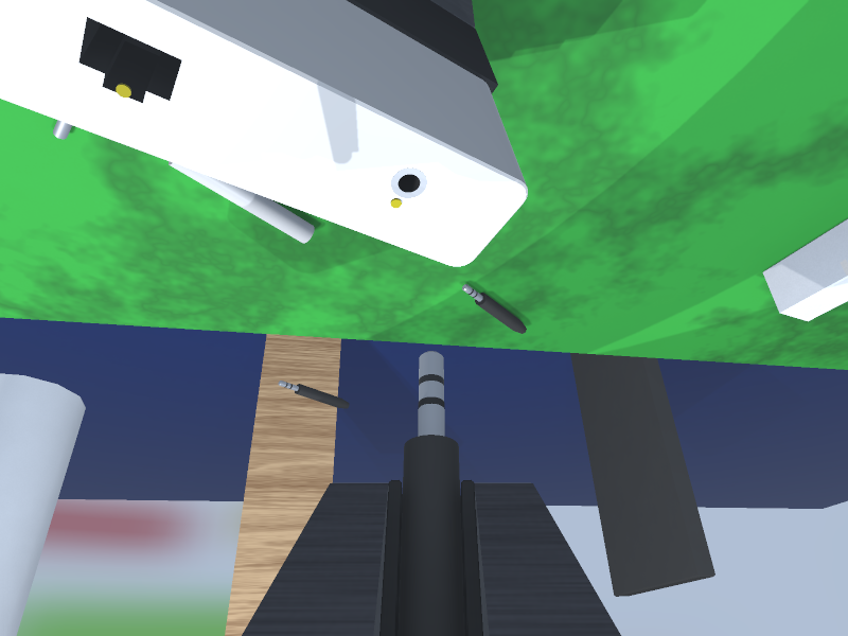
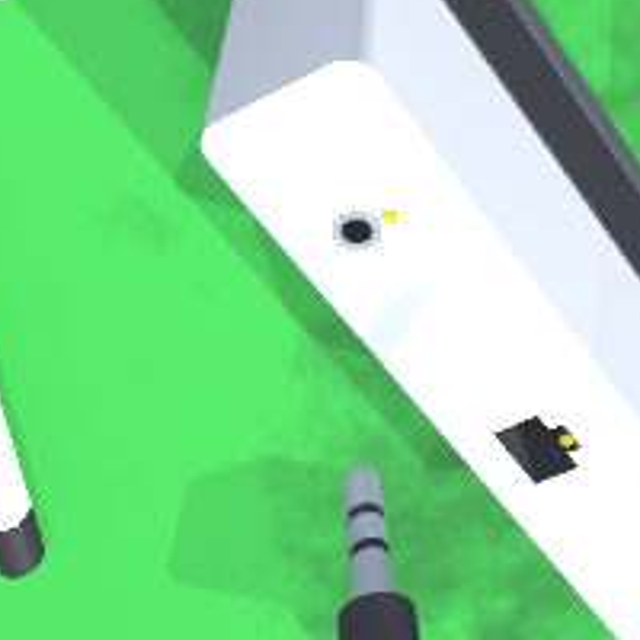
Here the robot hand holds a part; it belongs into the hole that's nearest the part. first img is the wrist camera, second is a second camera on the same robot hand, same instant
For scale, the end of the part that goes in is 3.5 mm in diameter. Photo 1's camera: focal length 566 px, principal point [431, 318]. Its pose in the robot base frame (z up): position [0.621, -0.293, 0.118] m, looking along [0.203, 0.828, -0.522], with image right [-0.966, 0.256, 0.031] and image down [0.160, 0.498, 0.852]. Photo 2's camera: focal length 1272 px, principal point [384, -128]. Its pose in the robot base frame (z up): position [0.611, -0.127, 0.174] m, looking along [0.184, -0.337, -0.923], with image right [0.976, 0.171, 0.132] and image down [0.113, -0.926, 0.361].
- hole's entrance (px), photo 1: [409, 183]
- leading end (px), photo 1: [431, 355]
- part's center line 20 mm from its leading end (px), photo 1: [431, 493]
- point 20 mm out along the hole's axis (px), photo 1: [421, 260]
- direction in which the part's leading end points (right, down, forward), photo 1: [0.00, -0.79, 0.61]
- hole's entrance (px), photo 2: [356, 231]
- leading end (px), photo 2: [361, 476]
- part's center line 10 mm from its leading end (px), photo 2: [372, 573]
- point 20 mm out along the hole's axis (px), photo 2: [349, 358]
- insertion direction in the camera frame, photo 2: [0.02, -0.45, 0.89]
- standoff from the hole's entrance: 36.5 mm
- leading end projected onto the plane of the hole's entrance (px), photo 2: [371, 216]
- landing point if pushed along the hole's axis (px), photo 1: [406, 196]
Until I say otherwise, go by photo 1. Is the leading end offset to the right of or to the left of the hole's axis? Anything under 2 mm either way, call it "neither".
neither
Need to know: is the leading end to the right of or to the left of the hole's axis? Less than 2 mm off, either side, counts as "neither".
neither
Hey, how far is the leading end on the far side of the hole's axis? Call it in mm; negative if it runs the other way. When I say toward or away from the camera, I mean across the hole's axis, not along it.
+2.8
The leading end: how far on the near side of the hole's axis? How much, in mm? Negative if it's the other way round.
-2.8
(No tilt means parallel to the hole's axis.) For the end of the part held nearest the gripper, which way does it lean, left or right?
left
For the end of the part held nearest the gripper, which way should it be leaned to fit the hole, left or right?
right
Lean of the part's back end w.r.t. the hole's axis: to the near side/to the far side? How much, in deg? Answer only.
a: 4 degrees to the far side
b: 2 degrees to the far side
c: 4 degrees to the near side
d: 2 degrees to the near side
b
